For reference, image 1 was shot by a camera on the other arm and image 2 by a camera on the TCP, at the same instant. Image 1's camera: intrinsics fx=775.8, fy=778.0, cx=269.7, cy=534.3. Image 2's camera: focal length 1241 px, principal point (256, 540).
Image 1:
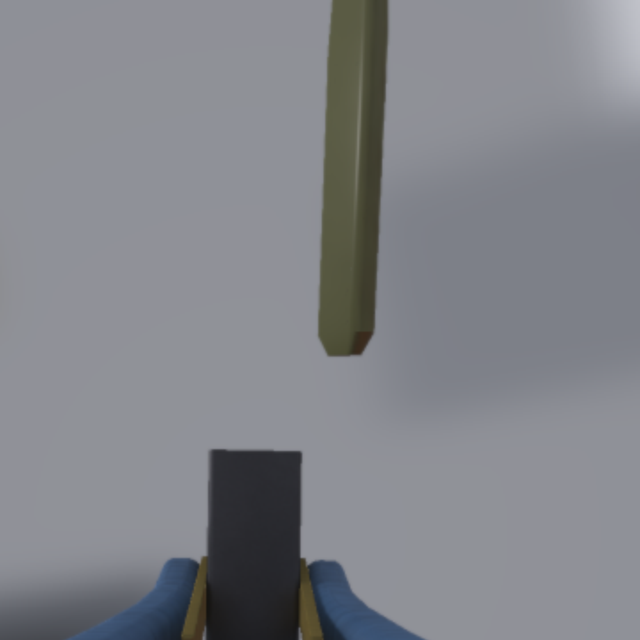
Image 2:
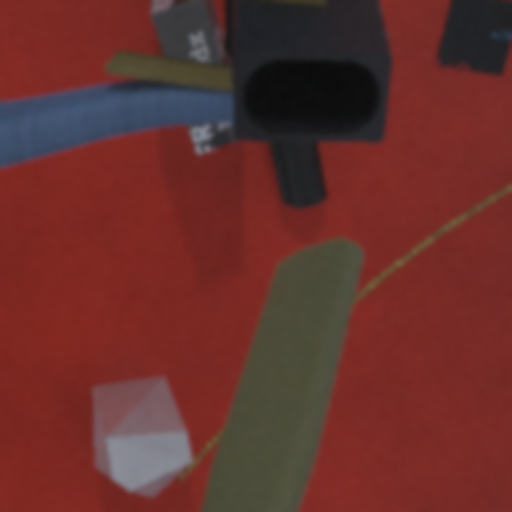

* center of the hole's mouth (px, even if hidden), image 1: (255, 460)
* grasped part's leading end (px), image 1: (344, 355)
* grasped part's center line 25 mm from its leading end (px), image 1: (349, 219)
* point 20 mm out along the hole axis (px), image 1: (257, 356)
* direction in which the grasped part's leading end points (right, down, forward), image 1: [-0.03, 0.99, 0.17]
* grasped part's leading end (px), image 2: (323, 250)
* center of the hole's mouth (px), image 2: (311, 97)
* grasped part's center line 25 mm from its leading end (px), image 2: (298, 336)
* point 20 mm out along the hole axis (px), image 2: (318, 154)
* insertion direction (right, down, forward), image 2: [-0.02, -0.71, 0.71]
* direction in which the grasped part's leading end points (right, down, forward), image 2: [0.19, -0.70, 0.69]
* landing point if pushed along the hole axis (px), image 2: (316, 187)
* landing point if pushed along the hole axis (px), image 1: (342, 463)
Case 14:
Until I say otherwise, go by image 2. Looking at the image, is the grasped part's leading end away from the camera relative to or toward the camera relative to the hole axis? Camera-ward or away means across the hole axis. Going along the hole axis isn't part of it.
away
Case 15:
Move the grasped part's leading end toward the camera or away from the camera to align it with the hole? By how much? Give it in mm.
17.0 mm toward
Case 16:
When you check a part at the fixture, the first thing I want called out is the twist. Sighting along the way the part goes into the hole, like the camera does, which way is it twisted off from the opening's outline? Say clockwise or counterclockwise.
counterclockwise
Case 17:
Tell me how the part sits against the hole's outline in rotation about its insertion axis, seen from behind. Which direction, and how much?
Counterclockwise, 26 degrees
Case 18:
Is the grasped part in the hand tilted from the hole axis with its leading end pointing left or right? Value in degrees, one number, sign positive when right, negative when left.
+12
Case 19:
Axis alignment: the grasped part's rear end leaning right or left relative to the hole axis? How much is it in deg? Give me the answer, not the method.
12° left
